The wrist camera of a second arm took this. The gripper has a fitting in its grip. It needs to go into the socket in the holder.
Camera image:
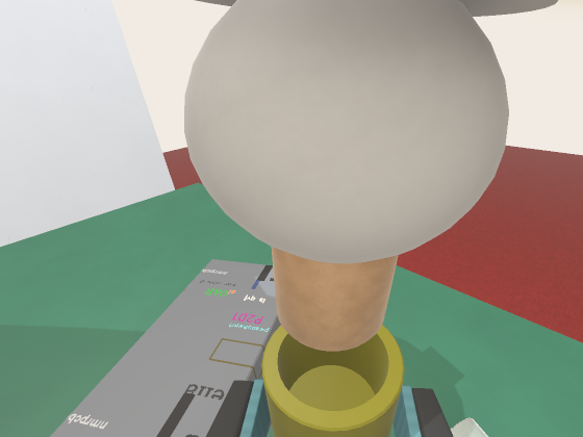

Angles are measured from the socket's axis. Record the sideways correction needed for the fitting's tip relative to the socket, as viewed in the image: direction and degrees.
Right, 2°
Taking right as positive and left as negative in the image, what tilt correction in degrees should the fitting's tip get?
2°
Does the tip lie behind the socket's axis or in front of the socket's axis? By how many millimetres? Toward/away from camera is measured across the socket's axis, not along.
3 mm behind
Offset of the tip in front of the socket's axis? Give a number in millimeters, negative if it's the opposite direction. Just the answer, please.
-3
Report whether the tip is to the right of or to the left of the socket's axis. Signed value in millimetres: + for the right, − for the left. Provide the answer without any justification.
-1
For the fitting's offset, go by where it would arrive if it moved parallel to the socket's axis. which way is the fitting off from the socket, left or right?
left
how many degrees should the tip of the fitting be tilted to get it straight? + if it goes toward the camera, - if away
+2°
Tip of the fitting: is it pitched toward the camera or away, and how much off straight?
Away, 2°
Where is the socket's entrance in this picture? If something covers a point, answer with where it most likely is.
(332, 355)
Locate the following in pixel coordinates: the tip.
(330, 307)
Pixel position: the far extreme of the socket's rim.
(333, 314)
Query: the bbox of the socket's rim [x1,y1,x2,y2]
[277, 314, 388, 410]
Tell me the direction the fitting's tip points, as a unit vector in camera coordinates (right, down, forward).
[-0.04, 0.82, 0.57]
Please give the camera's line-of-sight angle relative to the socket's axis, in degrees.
36
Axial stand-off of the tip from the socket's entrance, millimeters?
12 mm
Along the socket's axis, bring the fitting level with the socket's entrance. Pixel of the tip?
(329, 344)
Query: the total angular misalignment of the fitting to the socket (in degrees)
3
